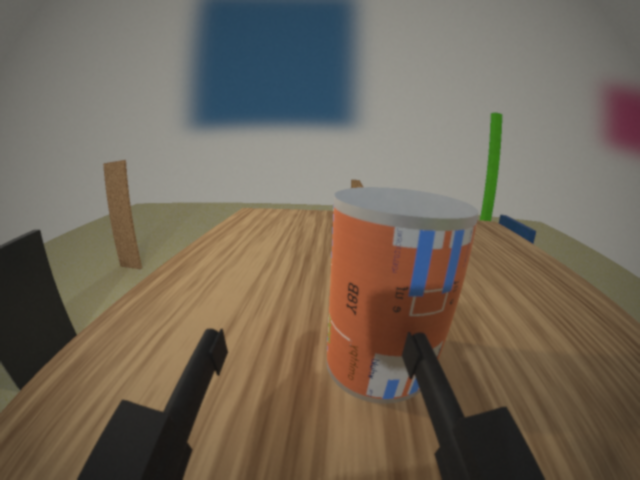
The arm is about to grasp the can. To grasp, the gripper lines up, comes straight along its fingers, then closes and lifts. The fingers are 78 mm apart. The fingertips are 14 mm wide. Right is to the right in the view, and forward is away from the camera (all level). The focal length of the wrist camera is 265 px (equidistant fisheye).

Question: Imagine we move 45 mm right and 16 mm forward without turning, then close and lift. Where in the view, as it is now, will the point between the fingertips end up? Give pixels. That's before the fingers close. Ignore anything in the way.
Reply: (408, 322)

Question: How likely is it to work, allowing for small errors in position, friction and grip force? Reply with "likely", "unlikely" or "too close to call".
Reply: unlikely

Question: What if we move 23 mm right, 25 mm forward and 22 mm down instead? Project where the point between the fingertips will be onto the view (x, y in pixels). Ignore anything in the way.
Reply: (358, 344)

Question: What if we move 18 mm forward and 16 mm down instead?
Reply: (315, 345)
